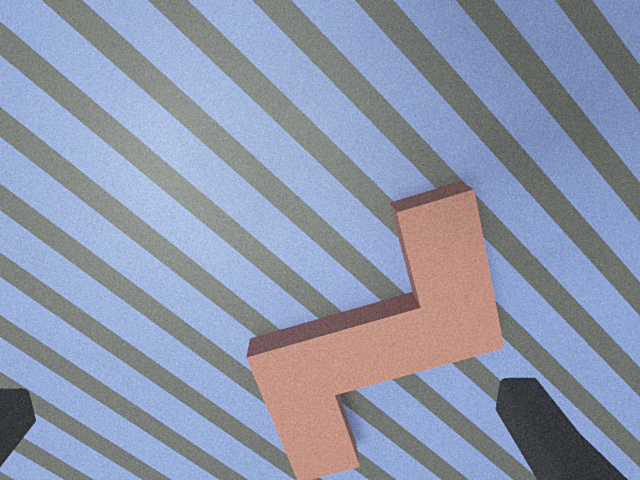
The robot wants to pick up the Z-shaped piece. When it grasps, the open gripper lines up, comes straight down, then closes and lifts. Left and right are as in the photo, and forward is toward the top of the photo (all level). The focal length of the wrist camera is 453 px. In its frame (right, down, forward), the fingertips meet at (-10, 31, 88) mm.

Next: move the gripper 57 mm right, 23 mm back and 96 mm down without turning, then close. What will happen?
It's held firmly, and lifts cleanly.

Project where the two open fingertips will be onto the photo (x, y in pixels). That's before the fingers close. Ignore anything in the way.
(316, 288) and (528, 286)

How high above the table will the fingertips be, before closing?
5 mm

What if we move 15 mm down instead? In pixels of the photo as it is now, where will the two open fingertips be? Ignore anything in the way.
(72, 358) and (469, 350)
